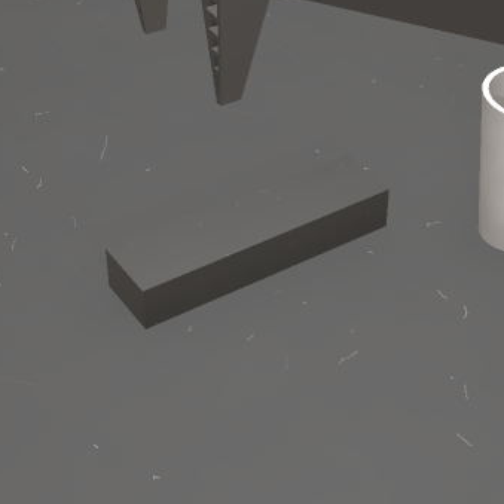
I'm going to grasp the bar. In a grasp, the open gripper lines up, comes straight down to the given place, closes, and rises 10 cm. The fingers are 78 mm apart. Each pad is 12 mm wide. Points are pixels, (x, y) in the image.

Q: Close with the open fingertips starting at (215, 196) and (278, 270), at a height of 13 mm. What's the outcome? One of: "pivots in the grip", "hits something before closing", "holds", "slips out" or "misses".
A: holds
